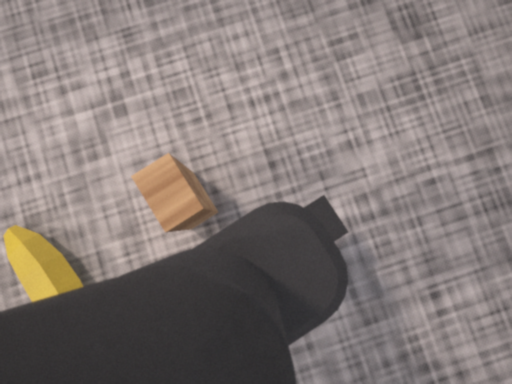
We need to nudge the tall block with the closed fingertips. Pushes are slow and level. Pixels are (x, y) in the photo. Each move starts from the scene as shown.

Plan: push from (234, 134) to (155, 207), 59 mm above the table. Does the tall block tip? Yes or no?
Yes

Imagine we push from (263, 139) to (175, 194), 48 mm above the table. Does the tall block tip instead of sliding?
Yes
